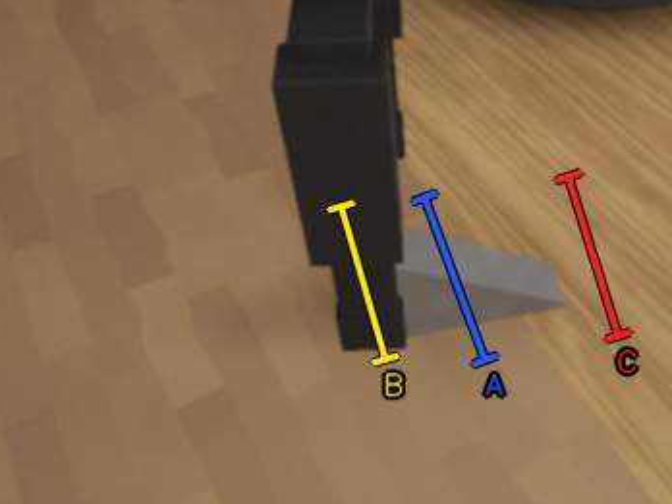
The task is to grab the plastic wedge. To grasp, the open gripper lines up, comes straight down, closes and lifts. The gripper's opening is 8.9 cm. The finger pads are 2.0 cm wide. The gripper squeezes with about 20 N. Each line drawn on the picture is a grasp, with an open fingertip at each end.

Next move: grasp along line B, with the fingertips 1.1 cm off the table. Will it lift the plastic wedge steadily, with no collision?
No
